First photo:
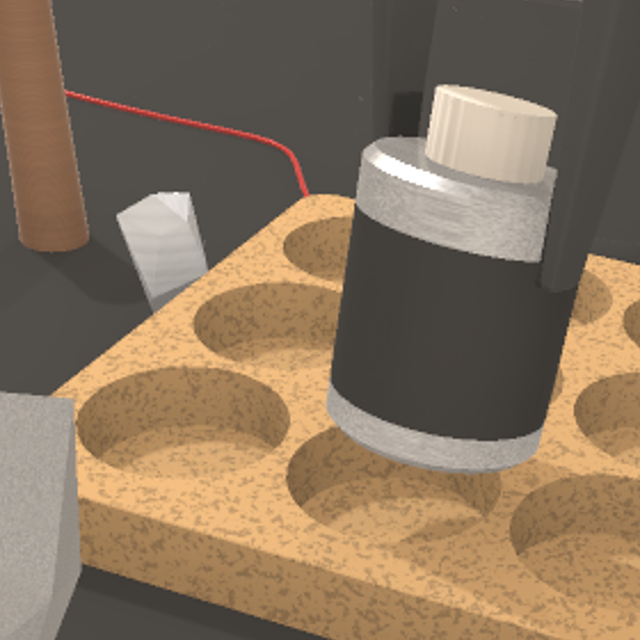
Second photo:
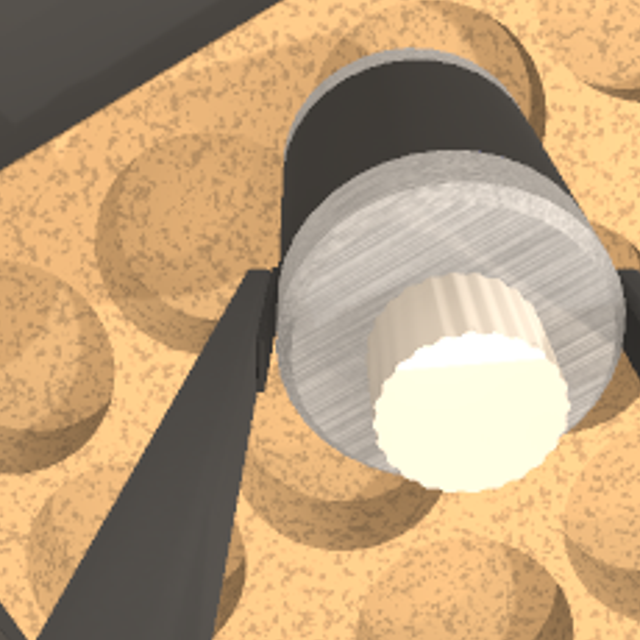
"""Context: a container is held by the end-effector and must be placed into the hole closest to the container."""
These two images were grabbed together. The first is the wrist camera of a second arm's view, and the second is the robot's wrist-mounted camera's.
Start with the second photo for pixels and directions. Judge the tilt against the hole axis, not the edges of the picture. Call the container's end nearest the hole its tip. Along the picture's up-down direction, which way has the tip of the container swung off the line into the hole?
Upward

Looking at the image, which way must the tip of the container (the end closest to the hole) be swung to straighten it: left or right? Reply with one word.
right

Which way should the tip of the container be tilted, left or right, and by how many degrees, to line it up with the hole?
Right, 4 degrees

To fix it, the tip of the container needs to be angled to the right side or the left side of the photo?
It needs to be angled to the right side.

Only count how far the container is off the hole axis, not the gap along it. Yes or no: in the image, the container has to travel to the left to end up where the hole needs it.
No

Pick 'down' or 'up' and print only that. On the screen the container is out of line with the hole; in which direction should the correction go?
up

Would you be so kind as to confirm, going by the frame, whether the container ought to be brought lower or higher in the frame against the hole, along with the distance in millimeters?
Higher, 5.6 mm

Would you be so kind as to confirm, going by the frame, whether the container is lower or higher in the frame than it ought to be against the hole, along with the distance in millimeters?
Lower, 5.6 mm
